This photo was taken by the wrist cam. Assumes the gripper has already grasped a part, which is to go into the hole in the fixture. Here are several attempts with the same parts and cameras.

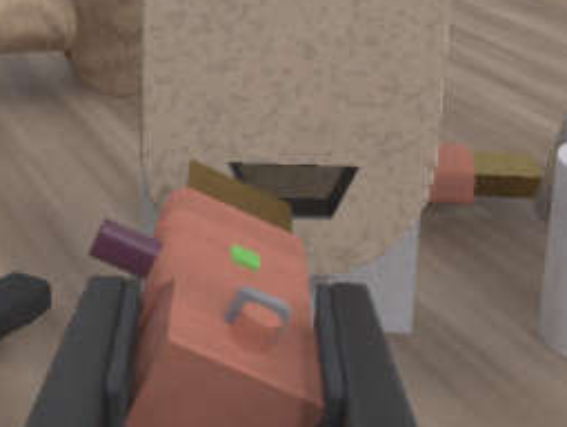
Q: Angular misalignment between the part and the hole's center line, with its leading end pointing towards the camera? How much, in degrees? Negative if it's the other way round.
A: 0
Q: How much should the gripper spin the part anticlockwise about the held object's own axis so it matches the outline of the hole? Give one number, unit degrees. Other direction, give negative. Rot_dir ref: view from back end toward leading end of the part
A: 24
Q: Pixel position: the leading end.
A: (231, 198)
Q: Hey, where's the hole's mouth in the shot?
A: (292, 191)
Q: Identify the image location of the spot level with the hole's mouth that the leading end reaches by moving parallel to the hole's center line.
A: (232, 174)

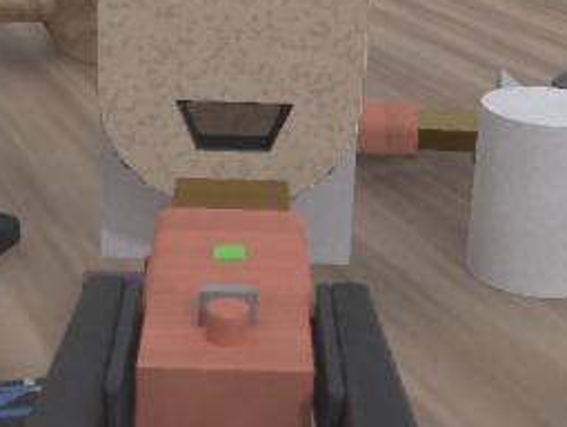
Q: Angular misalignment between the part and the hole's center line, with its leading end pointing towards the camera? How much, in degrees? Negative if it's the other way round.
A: 0
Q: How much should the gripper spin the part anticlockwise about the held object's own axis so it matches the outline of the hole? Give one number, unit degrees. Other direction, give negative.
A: 0
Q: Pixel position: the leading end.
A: (231, 198)
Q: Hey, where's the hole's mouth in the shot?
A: (233, 126)
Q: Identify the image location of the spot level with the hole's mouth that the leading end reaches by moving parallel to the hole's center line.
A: (233, 126)

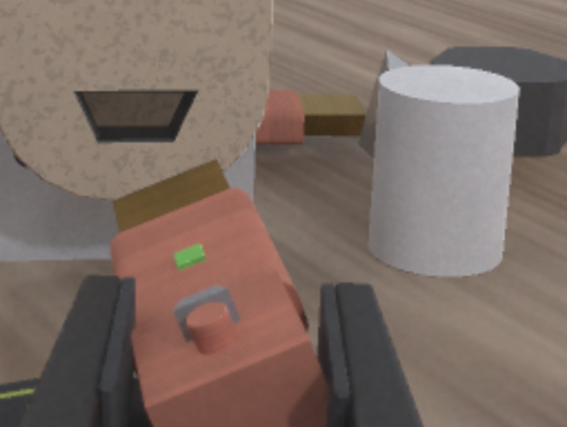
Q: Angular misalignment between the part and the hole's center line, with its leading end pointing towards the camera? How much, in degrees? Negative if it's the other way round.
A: 1
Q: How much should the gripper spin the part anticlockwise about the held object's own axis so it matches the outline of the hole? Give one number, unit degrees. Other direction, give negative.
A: -22
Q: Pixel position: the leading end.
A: (171, 196)
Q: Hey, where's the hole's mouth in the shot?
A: (136, 116)
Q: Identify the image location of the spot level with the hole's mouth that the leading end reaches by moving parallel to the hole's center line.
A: (158, 139)

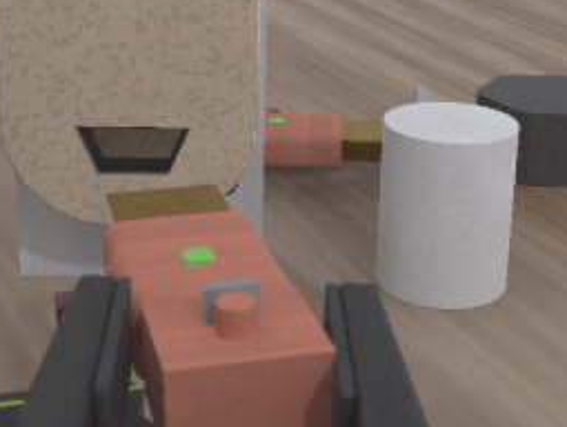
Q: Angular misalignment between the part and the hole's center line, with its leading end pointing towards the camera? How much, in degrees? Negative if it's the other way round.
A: -5
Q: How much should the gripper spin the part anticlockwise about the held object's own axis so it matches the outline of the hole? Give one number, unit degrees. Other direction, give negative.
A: -2
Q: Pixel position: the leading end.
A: (161, 207)
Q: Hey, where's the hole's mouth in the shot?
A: (132, 150)
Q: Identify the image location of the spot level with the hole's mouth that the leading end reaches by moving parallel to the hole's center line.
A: (175, 121)

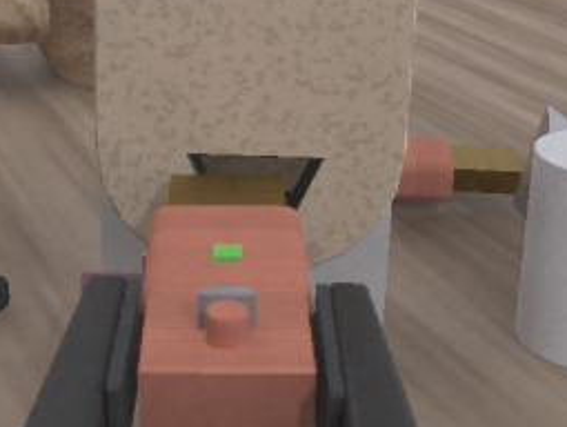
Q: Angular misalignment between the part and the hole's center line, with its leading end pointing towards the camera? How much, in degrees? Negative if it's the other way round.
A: 1
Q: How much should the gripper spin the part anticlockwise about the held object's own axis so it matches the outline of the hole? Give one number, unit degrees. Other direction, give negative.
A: -1
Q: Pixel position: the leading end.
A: (226, 193)
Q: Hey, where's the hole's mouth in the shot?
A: (254, 184)
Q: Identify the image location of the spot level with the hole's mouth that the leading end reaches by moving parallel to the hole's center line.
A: (226, 187)

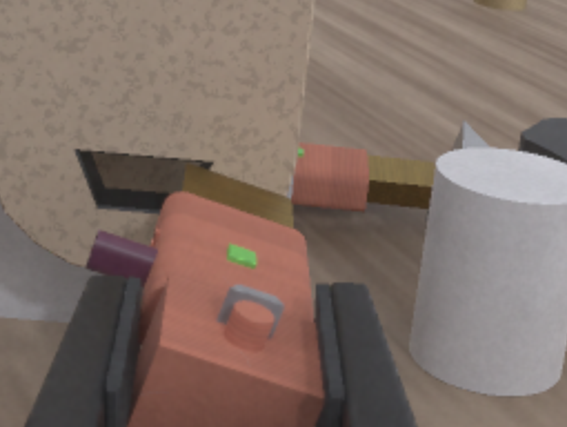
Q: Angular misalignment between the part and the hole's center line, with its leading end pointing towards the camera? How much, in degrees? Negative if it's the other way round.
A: 0
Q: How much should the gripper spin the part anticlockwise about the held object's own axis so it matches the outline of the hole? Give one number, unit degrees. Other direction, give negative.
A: 15
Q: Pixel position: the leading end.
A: (231, 197)
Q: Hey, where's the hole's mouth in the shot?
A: (142, 184)
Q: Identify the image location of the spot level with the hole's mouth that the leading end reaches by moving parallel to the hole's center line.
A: (231, 197)

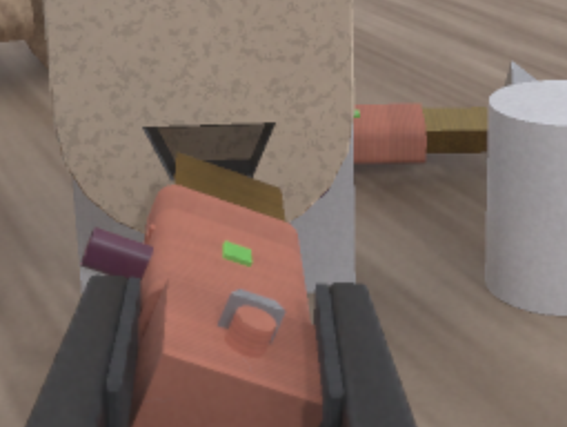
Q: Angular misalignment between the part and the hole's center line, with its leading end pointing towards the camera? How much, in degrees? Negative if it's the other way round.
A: 2
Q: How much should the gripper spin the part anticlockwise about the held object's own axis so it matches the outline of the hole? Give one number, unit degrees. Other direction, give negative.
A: 23
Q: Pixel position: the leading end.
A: (221, 187)
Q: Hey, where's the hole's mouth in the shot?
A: (210, 152)
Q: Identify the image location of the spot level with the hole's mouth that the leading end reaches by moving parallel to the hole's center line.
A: (222, 164)

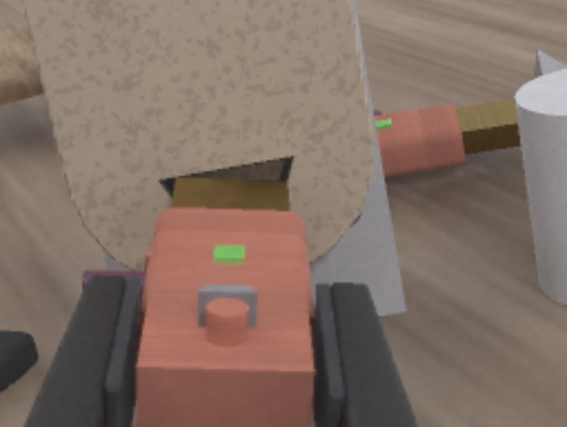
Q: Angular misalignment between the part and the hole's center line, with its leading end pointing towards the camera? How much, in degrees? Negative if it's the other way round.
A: 0
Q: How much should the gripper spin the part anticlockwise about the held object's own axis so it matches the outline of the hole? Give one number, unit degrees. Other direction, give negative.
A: 13
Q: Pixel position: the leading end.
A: (231, 198)
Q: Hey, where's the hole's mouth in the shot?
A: (231, 195)
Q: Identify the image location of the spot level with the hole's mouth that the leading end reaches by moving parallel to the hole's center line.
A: (231, 193)
